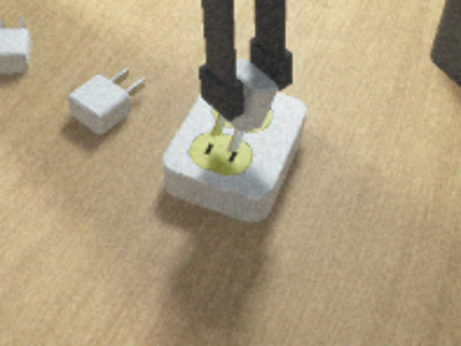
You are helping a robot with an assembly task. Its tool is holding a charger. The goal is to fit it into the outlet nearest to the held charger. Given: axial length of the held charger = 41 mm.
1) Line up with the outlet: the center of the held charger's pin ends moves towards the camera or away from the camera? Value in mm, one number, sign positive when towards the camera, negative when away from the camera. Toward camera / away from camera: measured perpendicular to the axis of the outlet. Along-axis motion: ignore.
0

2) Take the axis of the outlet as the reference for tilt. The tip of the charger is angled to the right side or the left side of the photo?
It is angled to the left side.

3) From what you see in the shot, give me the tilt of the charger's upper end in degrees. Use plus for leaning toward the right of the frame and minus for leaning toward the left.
16°

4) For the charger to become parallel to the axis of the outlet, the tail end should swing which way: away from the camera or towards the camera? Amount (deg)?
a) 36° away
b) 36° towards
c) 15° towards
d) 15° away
c

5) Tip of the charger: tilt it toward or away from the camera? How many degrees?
Away, 15°

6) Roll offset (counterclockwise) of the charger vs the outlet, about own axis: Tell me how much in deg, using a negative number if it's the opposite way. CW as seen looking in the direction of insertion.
-29

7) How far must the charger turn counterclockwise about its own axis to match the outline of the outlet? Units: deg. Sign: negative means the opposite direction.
29
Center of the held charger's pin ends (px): (223, 143)
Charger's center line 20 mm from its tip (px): (236, 111)
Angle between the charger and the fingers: 24°
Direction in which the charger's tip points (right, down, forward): [-0.31, 0.86, 0.41]
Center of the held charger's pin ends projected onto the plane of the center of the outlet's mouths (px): (222, 153)
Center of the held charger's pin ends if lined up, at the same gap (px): (221, 143)
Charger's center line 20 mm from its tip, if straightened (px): (224, 115)
